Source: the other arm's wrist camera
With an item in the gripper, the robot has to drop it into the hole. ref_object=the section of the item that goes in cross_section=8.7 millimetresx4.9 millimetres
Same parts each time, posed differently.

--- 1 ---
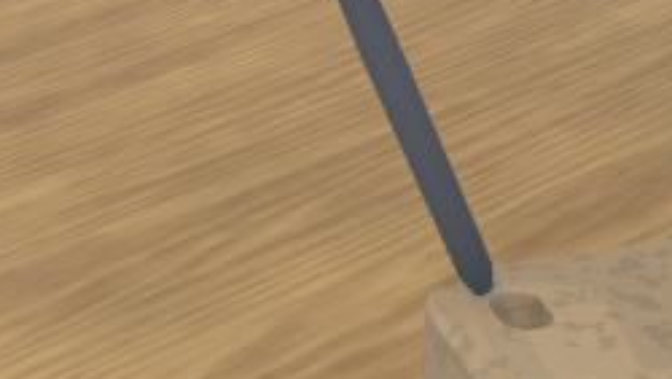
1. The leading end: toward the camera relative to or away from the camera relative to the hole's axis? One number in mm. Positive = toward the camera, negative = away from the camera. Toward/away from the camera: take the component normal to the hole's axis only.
-5.9
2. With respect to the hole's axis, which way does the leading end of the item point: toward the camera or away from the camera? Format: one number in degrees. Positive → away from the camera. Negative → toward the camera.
+10
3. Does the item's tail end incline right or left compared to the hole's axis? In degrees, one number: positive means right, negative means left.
-22
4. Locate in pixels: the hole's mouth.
(520, 310)

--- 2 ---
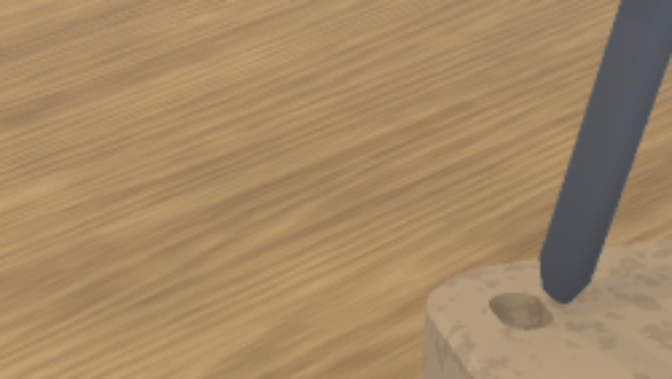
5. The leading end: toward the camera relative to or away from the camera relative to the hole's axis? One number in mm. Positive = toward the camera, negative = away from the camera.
-2.0
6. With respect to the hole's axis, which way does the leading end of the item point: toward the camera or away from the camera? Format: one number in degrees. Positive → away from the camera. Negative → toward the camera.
+7
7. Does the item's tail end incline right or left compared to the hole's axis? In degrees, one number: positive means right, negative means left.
+11
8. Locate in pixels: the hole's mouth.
(520, 310)

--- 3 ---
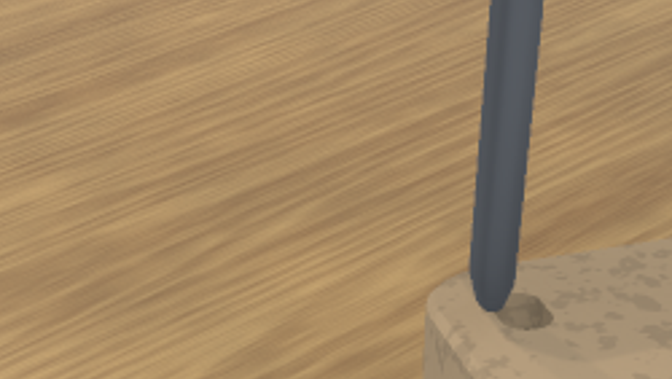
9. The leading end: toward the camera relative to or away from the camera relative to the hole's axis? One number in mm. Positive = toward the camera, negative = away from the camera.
-1.7
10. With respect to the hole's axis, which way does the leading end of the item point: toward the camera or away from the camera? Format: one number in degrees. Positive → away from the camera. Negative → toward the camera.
+1
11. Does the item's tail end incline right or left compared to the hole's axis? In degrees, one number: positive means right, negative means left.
+1
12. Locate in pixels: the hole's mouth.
(520, 310)

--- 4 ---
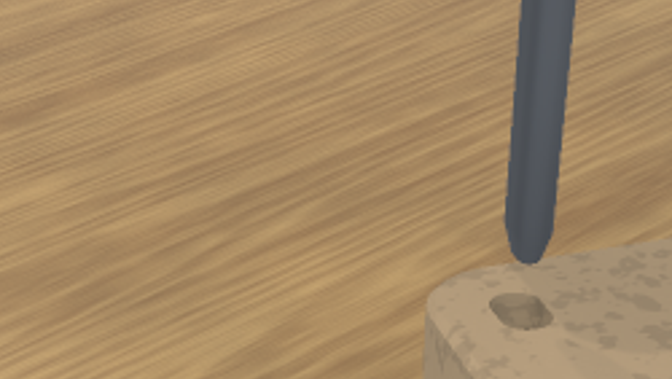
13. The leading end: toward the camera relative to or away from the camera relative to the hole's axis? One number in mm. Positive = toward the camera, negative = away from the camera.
0.0
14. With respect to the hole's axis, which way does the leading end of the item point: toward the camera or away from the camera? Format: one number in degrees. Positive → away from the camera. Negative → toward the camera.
0
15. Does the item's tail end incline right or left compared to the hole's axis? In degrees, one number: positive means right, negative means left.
0
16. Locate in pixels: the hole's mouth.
(520, 310)

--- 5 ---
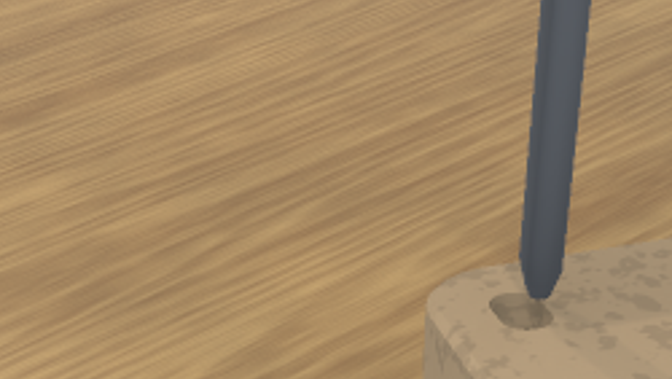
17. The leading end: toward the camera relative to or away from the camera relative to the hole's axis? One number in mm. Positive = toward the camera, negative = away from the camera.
-2.6
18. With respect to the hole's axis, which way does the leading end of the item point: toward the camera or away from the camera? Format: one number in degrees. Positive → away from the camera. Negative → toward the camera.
0
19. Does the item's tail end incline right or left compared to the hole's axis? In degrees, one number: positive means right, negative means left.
0
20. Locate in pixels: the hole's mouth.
(520, 310)

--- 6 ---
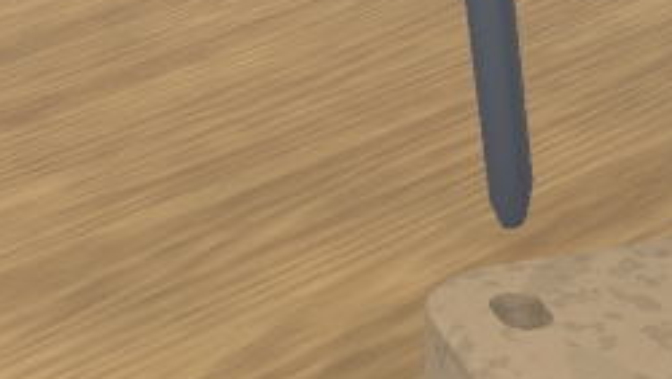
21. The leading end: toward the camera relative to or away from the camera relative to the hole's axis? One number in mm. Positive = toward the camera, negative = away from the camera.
-2.6
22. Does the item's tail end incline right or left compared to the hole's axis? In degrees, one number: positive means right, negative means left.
-10
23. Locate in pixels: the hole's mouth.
(520, 310)

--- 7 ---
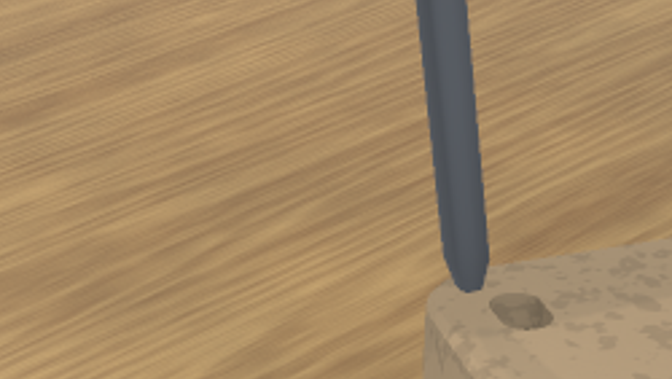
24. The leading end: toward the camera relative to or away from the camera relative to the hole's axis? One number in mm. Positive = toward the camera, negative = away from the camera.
+2.3
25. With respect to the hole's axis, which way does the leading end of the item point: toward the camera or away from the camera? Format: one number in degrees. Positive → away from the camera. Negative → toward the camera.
-6
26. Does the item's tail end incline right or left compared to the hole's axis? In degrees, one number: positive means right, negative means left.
-9
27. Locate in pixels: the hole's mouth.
(520, 310)

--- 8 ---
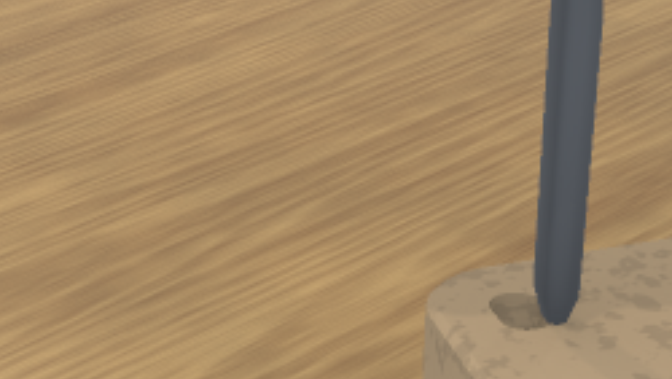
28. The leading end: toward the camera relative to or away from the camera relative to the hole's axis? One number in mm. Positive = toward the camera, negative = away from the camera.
+1.3
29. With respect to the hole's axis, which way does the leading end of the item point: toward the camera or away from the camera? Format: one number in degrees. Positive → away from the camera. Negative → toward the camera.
+1
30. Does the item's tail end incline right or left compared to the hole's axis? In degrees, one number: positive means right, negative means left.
-2
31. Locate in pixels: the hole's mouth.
(520, 310)
